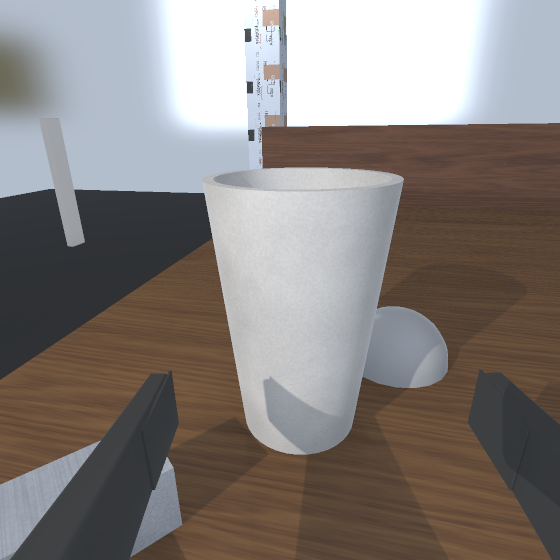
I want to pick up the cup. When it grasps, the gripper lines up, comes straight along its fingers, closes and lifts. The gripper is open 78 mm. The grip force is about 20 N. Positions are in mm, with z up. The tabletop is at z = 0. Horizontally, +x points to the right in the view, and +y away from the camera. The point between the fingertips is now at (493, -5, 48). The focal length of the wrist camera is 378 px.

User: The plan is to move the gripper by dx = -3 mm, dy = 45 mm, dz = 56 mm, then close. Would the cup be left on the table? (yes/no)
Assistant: no

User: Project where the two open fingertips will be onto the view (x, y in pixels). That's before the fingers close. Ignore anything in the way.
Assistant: (183, 160) and (429, 158)

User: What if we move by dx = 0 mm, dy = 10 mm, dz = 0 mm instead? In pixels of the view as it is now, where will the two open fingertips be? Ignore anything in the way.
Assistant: (184, 374) and (456, 374)
